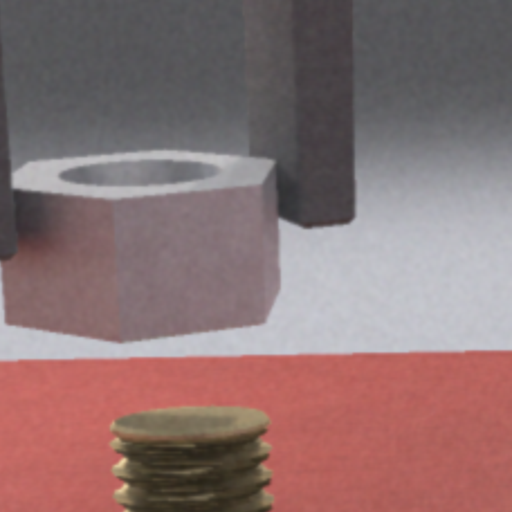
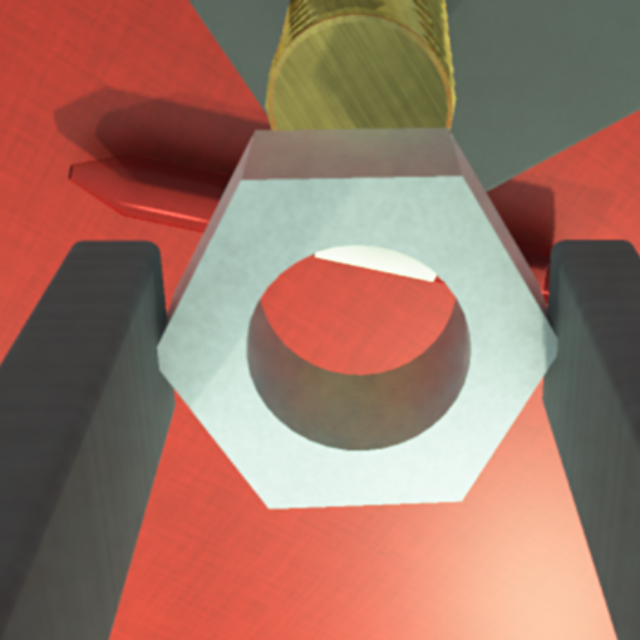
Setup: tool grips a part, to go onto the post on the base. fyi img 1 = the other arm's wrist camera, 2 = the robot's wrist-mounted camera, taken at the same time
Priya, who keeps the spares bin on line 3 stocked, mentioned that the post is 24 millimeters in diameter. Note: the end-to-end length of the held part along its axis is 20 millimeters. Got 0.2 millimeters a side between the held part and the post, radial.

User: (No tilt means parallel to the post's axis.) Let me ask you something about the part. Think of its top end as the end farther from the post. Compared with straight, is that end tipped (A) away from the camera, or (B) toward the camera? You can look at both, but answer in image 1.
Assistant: B

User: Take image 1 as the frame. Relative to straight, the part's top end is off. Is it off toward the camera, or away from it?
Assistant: toward

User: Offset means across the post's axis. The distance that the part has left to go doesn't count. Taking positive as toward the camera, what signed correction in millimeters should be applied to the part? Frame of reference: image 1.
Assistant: +16 mm

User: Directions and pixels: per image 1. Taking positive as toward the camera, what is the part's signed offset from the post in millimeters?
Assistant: -16 mm

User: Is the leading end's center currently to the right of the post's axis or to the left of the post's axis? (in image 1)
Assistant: left

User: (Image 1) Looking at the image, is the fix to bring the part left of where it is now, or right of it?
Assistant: The fix is to bring it right.
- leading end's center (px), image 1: [147, 307]
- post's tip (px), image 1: [189, 417]
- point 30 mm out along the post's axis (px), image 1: [178, 208]
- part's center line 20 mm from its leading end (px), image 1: [140, 175]
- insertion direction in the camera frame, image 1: [0.04, 0.98, 0.20]
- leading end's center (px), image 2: [358, 285]
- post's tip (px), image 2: [360, 110]
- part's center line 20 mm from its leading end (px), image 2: [359, 351]
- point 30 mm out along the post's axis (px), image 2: [352, 213]
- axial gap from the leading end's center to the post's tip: 15 mm
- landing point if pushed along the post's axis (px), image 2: [362, 231]
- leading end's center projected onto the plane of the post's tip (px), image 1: [153, 403]

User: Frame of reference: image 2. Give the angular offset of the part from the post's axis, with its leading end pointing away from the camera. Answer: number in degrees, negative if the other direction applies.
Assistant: 8

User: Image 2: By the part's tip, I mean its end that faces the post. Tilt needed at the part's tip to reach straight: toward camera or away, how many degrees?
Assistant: Toward, 8°
